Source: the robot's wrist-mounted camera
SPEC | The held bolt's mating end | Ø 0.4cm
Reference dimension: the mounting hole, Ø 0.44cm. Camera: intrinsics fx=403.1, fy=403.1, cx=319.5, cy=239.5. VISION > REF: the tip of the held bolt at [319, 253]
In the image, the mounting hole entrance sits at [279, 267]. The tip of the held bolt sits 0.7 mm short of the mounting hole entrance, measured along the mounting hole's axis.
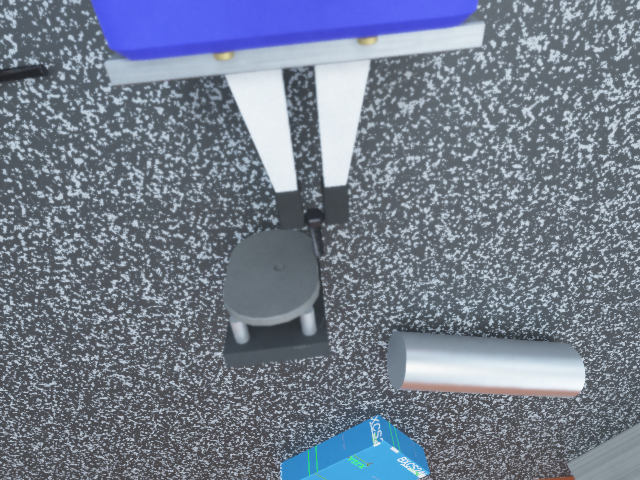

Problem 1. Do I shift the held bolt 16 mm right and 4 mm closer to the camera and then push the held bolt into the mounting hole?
No. That move goes the wrong way. Swing the held bolt's rear end 16.5° farther from the camera, pivoting on its tip. Move the held bolt 16 mm left and 4 mm closer to the camera. Then push it straight in.
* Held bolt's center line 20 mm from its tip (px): [314, 219]
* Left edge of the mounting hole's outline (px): [273, 268]
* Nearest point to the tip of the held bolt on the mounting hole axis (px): [279, 266]
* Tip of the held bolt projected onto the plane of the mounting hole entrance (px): [319, 255]
